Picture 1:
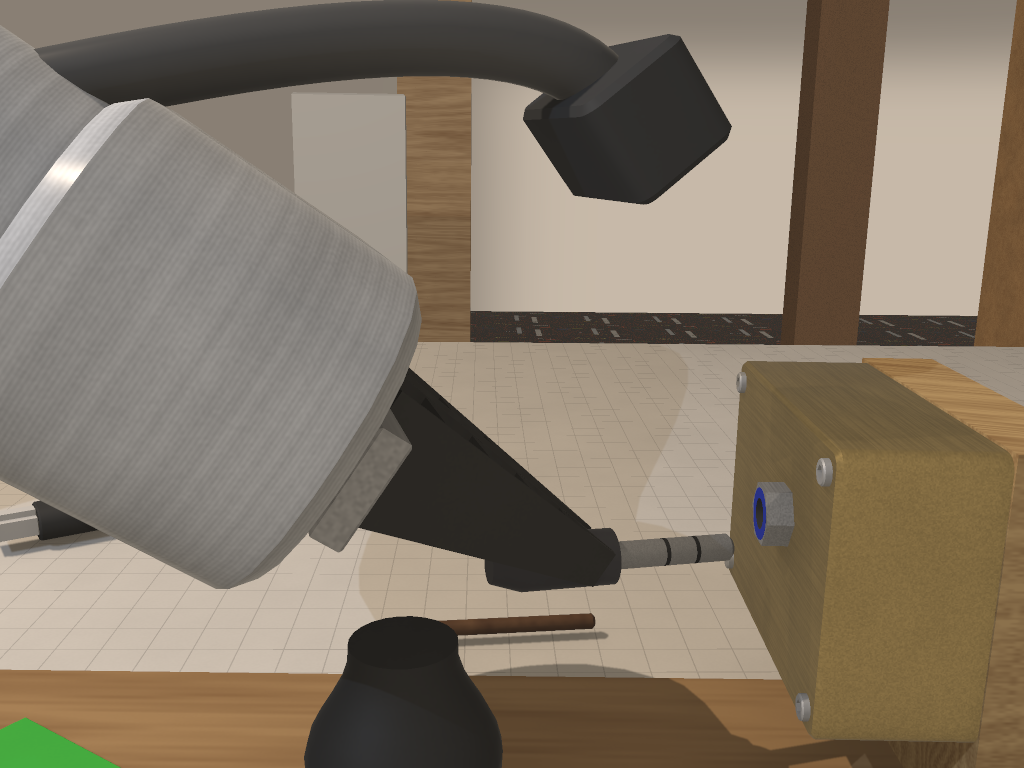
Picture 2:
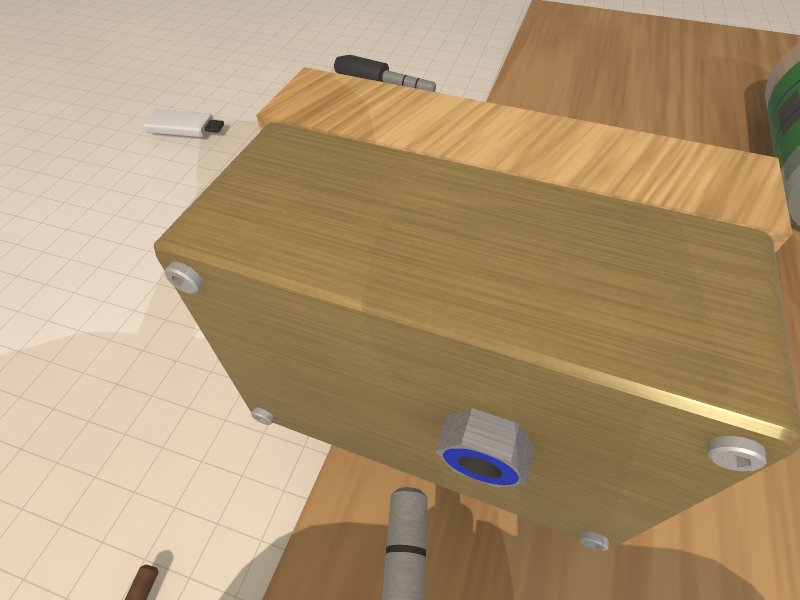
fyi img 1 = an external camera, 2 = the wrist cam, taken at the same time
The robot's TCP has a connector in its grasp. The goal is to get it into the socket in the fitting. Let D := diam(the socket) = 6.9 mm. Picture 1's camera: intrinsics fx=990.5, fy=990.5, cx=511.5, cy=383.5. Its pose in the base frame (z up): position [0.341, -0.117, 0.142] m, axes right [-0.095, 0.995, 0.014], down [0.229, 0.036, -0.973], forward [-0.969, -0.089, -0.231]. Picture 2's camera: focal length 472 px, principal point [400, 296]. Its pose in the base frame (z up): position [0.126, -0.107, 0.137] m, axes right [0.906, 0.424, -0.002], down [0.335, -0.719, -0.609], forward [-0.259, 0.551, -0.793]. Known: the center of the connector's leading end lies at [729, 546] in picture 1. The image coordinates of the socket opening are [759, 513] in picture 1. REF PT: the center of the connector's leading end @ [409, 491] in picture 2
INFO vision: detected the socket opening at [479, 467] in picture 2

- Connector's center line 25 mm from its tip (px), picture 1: [631, 554]
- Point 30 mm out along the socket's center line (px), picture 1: [625, 511]
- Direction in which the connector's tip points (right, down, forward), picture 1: [0.96, -0.03, 0.27]
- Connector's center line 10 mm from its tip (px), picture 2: [405, 556]
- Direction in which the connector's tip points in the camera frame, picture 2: [0.07, -0.78, 0.62]
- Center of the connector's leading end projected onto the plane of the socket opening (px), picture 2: [416, 469]
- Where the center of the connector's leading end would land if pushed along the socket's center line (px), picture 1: [746, 547]

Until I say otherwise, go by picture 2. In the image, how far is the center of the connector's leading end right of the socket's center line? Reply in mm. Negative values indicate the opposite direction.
-9.6

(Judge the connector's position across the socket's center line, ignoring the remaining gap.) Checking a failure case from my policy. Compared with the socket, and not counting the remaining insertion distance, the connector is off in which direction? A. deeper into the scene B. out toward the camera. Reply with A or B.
A

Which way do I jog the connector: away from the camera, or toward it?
toward

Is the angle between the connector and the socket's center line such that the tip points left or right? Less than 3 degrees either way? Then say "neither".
Left

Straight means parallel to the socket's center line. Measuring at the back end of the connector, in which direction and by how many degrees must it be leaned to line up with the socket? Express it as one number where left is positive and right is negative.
+16.1°

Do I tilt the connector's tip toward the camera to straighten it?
Yes.
